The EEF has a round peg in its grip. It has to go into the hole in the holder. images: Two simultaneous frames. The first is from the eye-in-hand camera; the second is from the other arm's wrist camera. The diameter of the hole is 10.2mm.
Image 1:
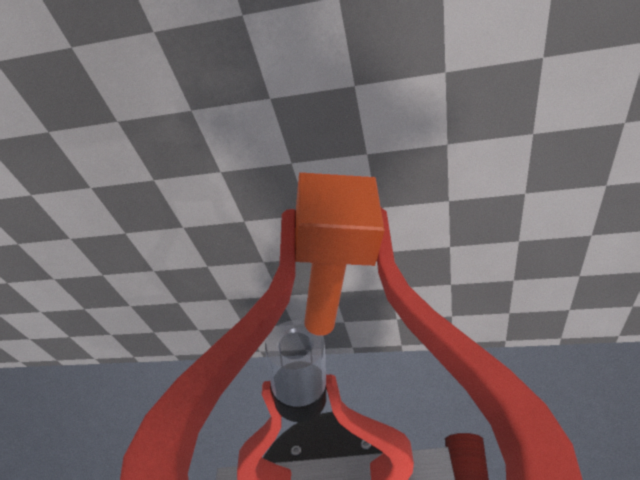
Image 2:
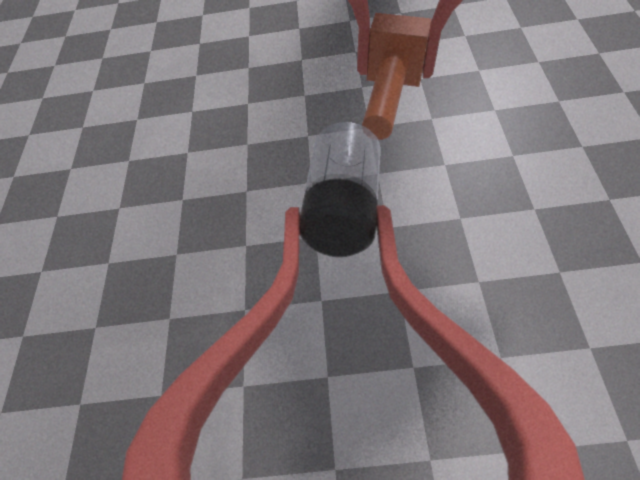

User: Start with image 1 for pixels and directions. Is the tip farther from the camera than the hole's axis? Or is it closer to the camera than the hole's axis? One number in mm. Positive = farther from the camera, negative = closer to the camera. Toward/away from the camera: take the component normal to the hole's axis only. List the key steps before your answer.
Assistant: Image 1: tip at (319, 324), hole at (294, 343)
Image 2: tip at (376, 129), hole at (347, 150)
Let g be the gap along the axis, d the offset away from image 1's camera, and s the offset to the right in image 1
s ≈ 7.8 mm
In image 1 it looks 4.9 mm out along the axis: 0.6 g + 0.8 d - 0.03 s = 4.9
In image 2 it looks 6.9 mm out along the axis: 0.62 g - 0.78 d + 0.01 s = 6.9
Solving: g = 9.8 mm, d = -0.9 mm
Answer: -0.9
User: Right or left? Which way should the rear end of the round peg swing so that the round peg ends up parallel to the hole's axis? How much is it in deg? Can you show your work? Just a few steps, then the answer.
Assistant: Tip at (319, 324)
30 mm back along its center line: (330, 254)
If it were straight, that would be at (315, 249)
The difference has a component of 14.2 px right
At about 3.92 px/mm, that's 14.2 / 3.92 = 3.6 mm
Its rear end leans asin(3.6 / 30) = 7° that way, so its tip points left
Answer: 7° left
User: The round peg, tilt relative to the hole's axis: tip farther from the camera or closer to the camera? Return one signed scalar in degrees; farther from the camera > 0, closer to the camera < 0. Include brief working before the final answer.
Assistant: If it were straight, the round peg would be seen about 39° from end-on
It's seen about 36° from end-on
Its rear end leans 39 - 36 = 3° closer to the camera, so its tip points farther from the camera
Answer: 3
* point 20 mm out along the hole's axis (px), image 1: (290, 300)
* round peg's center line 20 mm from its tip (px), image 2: (387, 88)
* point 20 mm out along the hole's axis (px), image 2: (352, 109)
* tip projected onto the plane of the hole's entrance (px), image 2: (375, 150)
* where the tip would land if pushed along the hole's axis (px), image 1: (320, 344)
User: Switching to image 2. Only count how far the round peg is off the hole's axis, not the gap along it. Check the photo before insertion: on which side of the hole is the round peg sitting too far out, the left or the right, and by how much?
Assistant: The right, 7.8 mm
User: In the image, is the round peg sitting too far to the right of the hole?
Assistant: Yes
